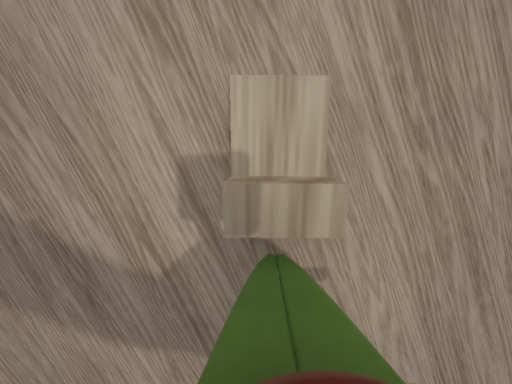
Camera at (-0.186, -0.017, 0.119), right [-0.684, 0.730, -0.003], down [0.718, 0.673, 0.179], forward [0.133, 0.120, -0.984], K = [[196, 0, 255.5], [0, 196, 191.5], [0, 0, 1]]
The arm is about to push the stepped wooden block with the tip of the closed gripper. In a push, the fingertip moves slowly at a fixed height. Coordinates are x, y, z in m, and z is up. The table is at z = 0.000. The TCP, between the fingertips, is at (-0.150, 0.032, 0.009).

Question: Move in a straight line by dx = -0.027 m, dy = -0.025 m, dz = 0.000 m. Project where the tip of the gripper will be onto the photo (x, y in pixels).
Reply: (276, 195)

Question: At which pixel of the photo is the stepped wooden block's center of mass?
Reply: (278, 167)

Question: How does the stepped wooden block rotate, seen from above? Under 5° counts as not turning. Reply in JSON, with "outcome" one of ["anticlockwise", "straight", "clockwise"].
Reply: {"outcome": "straight"}
